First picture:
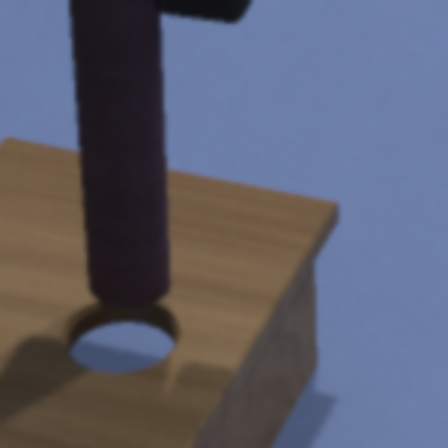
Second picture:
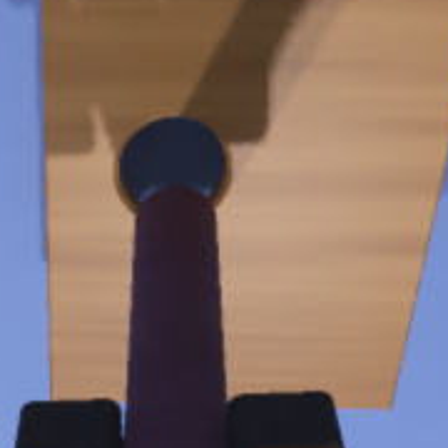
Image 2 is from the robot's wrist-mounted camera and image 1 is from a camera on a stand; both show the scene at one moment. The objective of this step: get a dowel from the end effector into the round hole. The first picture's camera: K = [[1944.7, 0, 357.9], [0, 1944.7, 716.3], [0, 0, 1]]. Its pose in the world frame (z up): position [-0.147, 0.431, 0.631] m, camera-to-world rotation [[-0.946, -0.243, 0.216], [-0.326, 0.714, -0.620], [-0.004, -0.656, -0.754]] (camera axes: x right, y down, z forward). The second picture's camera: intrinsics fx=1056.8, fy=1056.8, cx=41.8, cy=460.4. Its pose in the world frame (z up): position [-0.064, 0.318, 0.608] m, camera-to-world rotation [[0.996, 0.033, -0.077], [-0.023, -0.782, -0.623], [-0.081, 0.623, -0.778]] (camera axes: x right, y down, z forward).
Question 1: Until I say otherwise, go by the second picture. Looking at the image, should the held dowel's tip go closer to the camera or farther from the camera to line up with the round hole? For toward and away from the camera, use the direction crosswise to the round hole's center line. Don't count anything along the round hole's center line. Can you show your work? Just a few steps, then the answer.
The second picture: tip at (175, 222), round hole at (172, 171)
The first picture: tip at (129, 285), round hole at (120, 334)
Let g be the gap along the axis, d the offset away from the second picture's camera, and s the offset to the right in the second picture
s ≈ 0.1 mm
In the second picture it looks 5.8 mm out along the axis: 0.4 g + 0.92 d = 5.8
In the first picture it looks 5.6 mm out along the axis: 0.79 g + 0.56 d + 0.23 s = 5.6
Solving: g = 3.7 mm, d = 4.7 mm
Answer: closer
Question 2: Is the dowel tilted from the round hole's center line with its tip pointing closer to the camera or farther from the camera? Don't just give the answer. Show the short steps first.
Tip at (175, 222)
30 mm back along its center line: (176, 384)
If it were straight, that would be at (180, 362)
The difference has a component of 23.4 px farther from the camera
At about 8.58 px/mm, that's 23.4 / 8.58 = 2.7 mm
Its rear end leans asin(2.7 / 30) = 5° that way, so its tip points closer to the camera
Answer: closer
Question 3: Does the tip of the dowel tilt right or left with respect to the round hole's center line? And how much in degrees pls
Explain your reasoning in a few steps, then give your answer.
Tip at (175, 222)
30 mm back along its center line: (176, 384)
If it were straight, that would be at (180, 362)
The difference has a component of 5.7 px left
At about 10.39 px/mm, that's 5.7 / 10.39 = 0.5 mm
Its rear end leans asin(0.5 / 30) = 1° that way, so its tip points right
Answer: right, 1°
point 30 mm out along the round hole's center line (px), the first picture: (93, 106)
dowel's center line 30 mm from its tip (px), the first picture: (116, 40)
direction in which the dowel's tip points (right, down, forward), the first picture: [-0.04, 0.72, 0.70]
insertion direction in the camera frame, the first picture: [0.00, 0.66, 0.75]
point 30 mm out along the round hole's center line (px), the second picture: (177, 299)
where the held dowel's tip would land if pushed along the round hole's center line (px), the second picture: (175, 209)
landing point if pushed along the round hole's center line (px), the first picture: (132, 309)
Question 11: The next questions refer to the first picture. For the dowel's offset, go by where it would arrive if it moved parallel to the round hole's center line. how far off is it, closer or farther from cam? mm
farther, 4.5 mm
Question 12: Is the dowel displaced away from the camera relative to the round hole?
Yes
